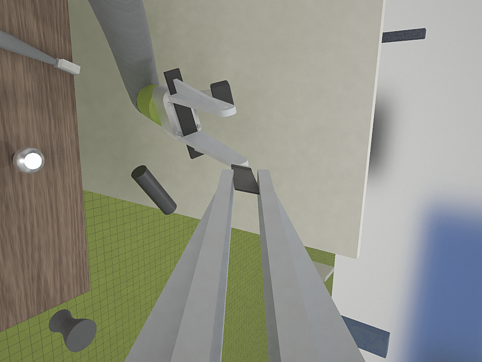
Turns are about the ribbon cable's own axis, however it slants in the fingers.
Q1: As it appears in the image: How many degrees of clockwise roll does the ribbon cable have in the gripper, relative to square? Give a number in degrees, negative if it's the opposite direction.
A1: 12
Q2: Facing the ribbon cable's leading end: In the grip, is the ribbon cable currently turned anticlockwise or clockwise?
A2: Anticlockwise
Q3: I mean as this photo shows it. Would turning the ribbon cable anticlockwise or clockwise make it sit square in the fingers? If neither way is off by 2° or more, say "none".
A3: Anticlockwise
